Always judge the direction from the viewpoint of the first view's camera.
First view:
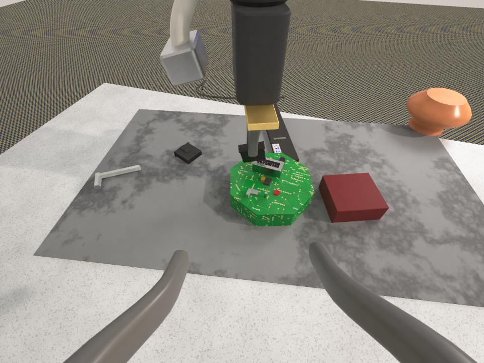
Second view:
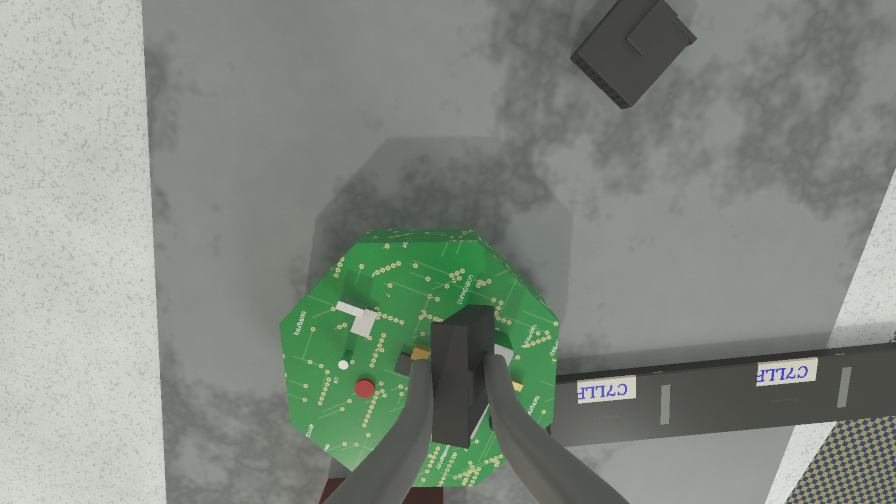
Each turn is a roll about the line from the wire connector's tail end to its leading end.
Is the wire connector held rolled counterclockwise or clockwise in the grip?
Clockwise
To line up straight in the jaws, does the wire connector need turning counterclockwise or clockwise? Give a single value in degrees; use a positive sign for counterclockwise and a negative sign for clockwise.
3.4
